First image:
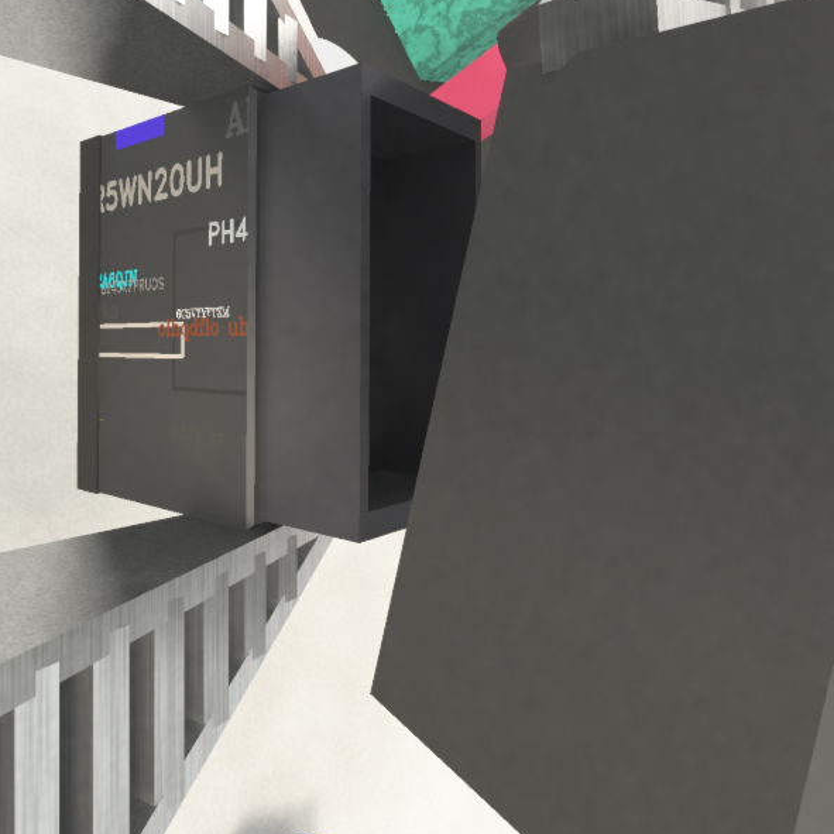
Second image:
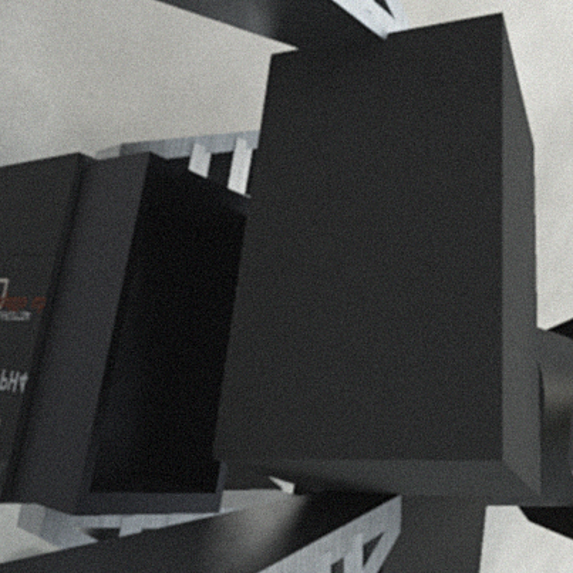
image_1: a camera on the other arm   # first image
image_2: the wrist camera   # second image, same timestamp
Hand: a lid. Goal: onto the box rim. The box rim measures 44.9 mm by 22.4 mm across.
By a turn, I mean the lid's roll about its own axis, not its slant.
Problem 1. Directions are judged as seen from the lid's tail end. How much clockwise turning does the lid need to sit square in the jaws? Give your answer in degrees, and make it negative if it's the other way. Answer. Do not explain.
-21
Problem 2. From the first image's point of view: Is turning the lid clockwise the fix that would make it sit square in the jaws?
No
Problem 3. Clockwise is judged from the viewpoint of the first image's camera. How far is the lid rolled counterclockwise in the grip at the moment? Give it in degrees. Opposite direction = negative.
-21
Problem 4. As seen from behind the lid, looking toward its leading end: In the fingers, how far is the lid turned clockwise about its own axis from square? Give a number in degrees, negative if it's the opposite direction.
21
